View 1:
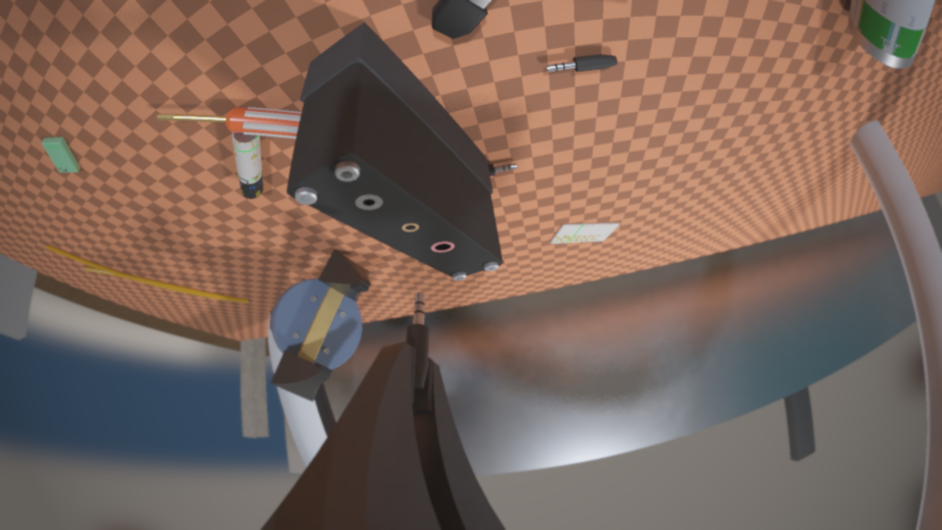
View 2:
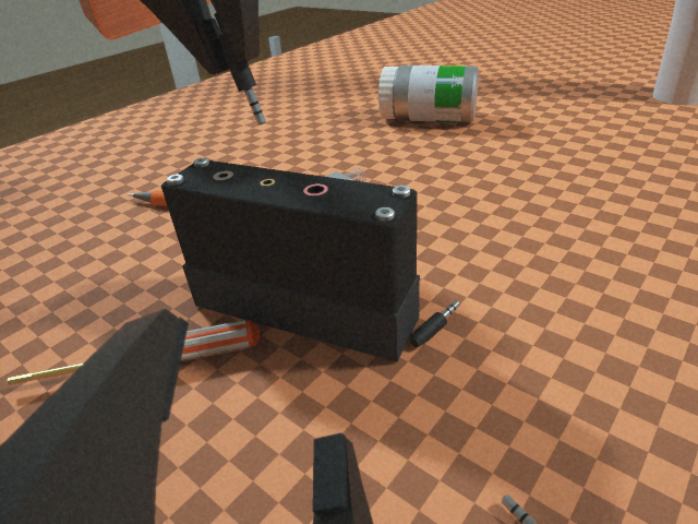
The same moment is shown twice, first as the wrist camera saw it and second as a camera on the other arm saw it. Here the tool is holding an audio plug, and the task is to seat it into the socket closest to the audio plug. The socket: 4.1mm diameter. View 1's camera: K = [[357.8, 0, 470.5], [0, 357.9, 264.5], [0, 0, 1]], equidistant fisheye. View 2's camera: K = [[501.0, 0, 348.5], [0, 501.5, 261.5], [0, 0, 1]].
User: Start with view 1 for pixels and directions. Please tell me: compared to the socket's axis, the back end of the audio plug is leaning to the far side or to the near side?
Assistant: Near side
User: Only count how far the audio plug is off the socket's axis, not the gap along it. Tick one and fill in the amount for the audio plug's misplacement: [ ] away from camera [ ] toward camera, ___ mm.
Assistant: Away from camera, 1 mm
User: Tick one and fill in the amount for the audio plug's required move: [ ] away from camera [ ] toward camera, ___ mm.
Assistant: Toward camera, 1 mm
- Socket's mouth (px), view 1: [410, 227]
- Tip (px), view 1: [420, 293]
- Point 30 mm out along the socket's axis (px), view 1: [416, 306]
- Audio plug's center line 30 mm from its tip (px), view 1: [415, 375]
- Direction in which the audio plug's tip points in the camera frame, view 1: [-0.03, -0.77, 0.64]
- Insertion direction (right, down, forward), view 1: [-0.13, -0.92, 0.37]
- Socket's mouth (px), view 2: [267, 182]
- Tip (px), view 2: [262, 124]
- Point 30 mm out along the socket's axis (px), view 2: [254, 112]
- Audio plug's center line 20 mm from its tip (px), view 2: [241, 72]
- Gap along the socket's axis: 25 mm
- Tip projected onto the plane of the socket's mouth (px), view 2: [272, 182]
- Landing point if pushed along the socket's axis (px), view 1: [415, 229]
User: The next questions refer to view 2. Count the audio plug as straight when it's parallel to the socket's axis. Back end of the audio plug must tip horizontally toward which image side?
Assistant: Right
